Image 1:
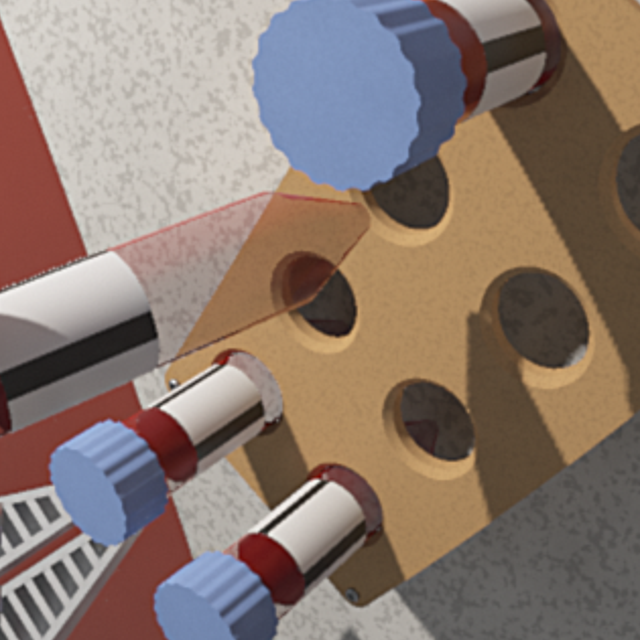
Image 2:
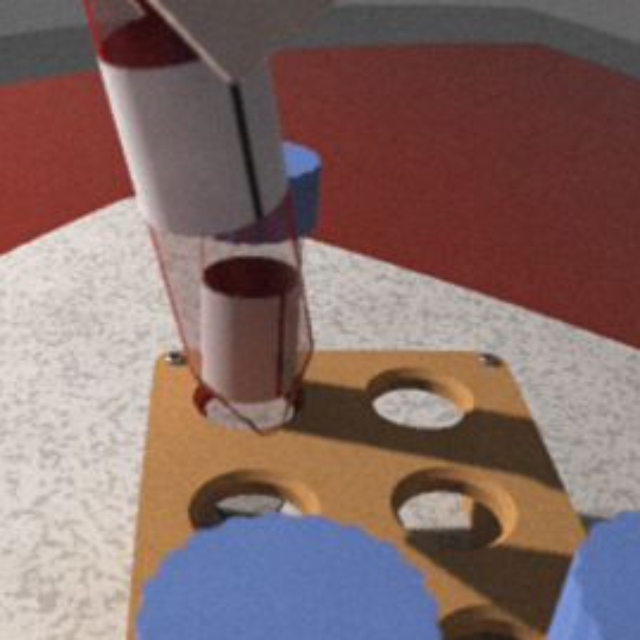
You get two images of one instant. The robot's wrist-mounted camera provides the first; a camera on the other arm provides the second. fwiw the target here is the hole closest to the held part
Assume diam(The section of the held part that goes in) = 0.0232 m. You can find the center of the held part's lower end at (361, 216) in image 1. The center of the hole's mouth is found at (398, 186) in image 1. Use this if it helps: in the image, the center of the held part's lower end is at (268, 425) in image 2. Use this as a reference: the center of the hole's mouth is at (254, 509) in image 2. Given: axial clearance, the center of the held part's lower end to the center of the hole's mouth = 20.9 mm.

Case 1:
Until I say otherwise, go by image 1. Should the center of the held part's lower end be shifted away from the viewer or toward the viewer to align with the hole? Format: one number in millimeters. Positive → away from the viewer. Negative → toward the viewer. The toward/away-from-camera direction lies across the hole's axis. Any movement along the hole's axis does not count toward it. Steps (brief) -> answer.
Image 1: tip at (361, 216), hole at (398, 186)
Image 2: tip at (268, 425), hole at (254, 509)
Let g be the gap along the axis, d the offset away from image 1's camera, and s the offset downward in image 1
s ≈ 1.9 mm
In image 1 it looks 9.8 mm out along the axis: 0.57 g + 0.82 d - 0.01 s = 9.8
In image 2 it looks 16.9 mm out along the axis: 0.76 g - 0.62 d - 0.21 s = 16.9
Solving: g = 20.8 mm, d = -2.5 mm
Answer: 2.5
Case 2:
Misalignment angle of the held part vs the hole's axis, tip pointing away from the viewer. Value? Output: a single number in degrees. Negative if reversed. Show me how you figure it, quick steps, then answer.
Tip at (361, 216)
50 mm back along its center line: (153, 300)
If it were straight, that would be at (201, 305)
The difference has a component of 48.1 px away from the viewer
At about 3.65 px/mm, that's 48.1 / 3.65 = 13.2 mm
Its back end leans asin(13.2 / 50) = 15° that way, so its tip points toward the viewer
Answer: -15
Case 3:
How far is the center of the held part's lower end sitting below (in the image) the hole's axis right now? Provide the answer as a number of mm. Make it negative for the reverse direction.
1.9
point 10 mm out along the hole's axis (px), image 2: (254, 473)
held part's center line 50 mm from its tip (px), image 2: (220, 221)
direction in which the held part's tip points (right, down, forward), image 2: [0.09, 0.59, 0.80]
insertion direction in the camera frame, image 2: [-0.07, 0.76, 0.65]
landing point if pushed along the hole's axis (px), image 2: (266, 504)
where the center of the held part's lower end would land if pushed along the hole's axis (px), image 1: (410, 189)
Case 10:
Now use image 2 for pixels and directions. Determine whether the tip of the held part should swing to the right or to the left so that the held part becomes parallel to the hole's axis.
left
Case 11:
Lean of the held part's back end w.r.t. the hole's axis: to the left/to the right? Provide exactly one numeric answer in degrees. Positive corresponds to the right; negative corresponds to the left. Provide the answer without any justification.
-10
